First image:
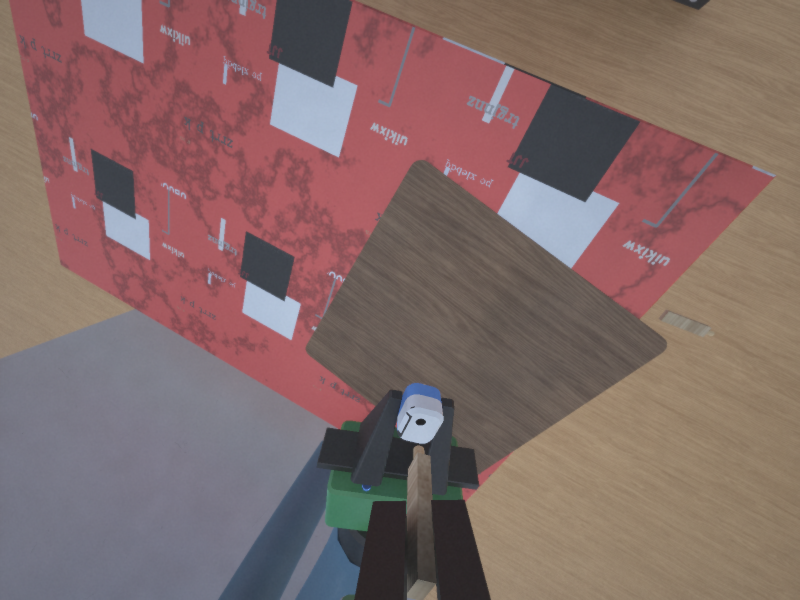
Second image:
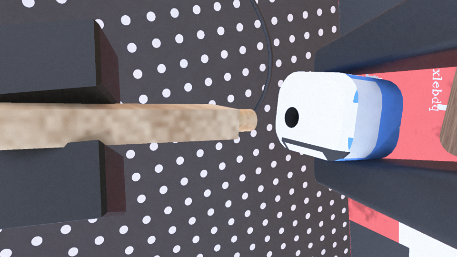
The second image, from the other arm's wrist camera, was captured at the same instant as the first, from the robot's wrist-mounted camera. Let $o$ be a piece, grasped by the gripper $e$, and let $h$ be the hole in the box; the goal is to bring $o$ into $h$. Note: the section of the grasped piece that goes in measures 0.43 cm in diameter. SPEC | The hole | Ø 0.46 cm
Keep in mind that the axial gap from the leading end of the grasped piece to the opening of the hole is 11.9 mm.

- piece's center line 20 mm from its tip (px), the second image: (152,121)
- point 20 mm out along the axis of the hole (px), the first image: (423,466)
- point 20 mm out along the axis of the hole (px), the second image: (212,113)
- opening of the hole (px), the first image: (420,422)
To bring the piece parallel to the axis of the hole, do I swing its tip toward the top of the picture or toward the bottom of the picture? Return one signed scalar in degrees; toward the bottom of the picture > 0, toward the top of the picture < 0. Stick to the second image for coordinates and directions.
+3
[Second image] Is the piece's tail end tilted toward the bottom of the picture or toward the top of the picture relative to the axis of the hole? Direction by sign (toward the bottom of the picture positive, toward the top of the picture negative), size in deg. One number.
+3
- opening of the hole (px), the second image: (291,117)
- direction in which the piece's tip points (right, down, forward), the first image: [0.04, -0.42, 0.91]
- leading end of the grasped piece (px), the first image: (418,449)
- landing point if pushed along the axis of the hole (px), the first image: (417,423)
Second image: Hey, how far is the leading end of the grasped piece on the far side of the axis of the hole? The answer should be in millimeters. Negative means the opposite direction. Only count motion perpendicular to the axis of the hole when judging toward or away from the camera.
-1.5
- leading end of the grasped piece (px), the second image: (251,120)
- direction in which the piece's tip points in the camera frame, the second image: [0.87, -0.03, 0.49]
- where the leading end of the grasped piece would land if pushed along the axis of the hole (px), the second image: (296,121)
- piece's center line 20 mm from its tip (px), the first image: (419,500)
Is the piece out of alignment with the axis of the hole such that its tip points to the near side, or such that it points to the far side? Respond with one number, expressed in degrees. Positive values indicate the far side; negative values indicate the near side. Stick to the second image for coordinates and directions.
-3
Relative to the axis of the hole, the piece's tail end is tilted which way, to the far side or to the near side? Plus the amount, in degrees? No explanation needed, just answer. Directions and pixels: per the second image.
3° to the far side
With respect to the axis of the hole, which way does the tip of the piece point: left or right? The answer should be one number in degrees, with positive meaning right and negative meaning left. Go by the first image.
+2
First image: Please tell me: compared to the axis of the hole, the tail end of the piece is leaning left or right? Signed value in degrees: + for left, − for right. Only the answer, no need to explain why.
+2
